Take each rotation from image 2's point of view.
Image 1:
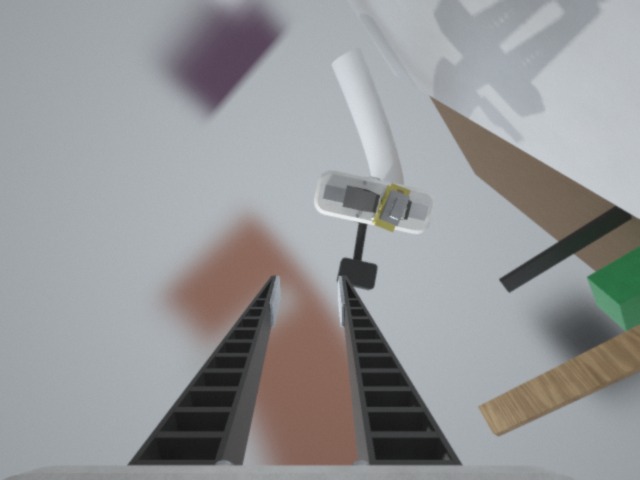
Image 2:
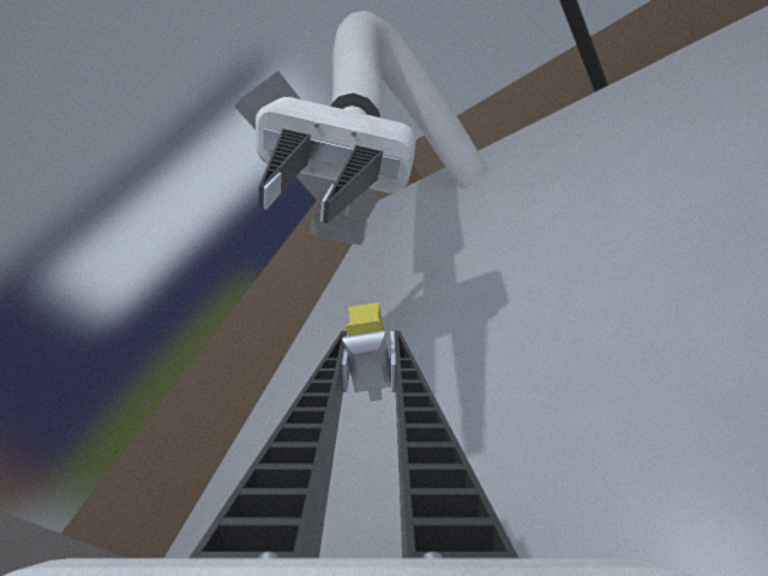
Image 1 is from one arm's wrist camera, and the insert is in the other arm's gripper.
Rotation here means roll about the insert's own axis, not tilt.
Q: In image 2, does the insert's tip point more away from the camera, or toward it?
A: Away
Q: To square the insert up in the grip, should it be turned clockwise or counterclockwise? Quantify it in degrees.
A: 9.3° clockwise
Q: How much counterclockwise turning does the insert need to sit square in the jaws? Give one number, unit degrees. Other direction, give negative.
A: -9.3
